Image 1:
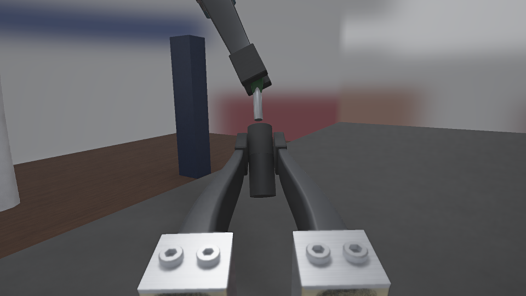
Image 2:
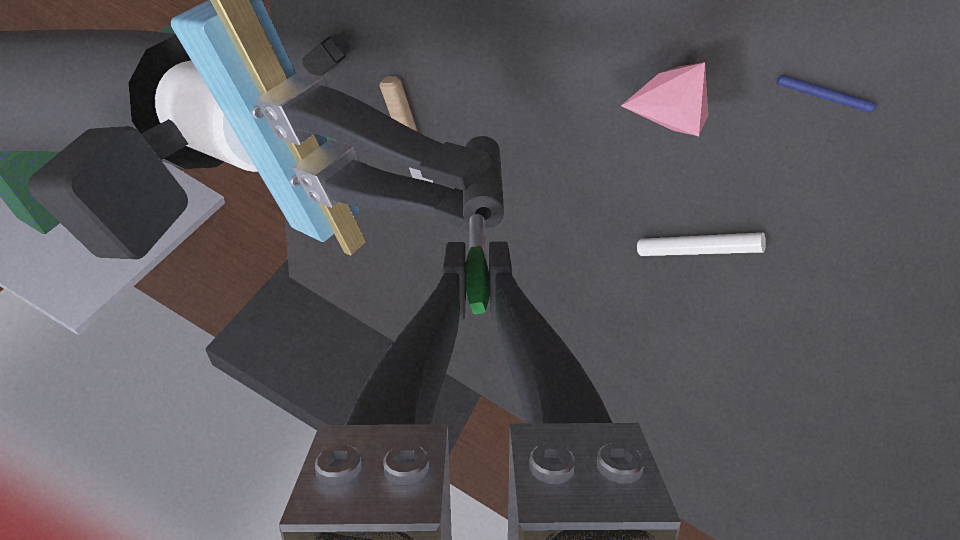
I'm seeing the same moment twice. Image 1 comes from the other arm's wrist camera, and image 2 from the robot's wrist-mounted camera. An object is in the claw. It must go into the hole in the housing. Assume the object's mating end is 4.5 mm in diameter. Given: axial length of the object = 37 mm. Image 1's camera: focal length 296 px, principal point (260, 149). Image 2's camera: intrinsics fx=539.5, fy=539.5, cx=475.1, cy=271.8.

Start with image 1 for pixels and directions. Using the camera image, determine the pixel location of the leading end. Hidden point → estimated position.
(258, 119)

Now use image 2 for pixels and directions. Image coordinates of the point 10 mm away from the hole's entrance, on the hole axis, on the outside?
(483, 234)

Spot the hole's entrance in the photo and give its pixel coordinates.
(483, 213)

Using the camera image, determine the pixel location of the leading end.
(476, 219)

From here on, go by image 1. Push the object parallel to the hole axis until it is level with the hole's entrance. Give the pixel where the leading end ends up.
(258, 125)

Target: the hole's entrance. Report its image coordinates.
(259, 126)

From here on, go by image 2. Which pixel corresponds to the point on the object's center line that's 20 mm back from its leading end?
(477, 264)

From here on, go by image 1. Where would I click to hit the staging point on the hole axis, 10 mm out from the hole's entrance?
(258, 108)

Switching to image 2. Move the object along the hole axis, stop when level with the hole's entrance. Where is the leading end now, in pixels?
(476, 213)

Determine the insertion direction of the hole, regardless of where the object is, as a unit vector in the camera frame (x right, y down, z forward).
[0.00, -0.69, 0.72]

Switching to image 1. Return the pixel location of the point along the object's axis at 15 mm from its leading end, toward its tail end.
(257, 93)
